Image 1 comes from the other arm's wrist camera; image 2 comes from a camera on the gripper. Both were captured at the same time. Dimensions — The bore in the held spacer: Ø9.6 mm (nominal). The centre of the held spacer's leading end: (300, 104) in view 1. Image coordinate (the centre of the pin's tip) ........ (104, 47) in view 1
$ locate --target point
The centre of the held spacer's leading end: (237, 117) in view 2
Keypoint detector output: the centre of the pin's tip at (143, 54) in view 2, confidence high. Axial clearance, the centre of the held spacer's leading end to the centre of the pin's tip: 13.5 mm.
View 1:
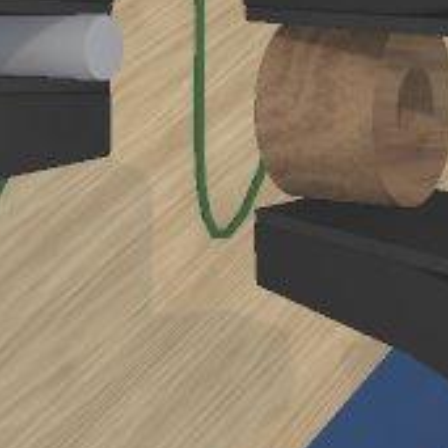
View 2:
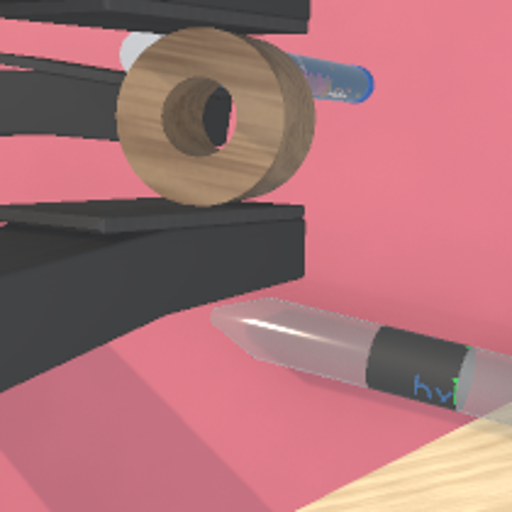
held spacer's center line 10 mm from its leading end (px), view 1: (379, 108)
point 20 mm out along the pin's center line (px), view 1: (262, 51)
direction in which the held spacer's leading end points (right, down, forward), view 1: [-0.80, -0.03, 0.60]
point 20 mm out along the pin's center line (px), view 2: (82, 45)
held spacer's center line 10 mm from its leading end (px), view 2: (211, 117)
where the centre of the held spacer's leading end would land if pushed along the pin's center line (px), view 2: (268, 118)
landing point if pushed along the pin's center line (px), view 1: (202, 99)
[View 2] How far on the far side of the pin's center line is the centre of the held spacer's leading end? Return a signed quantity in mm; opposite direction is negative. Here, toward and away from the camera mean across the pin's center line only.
-19.6
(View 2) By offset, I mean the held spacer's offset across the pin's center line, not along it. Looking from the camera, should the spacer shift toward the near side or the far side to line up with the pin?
Far side
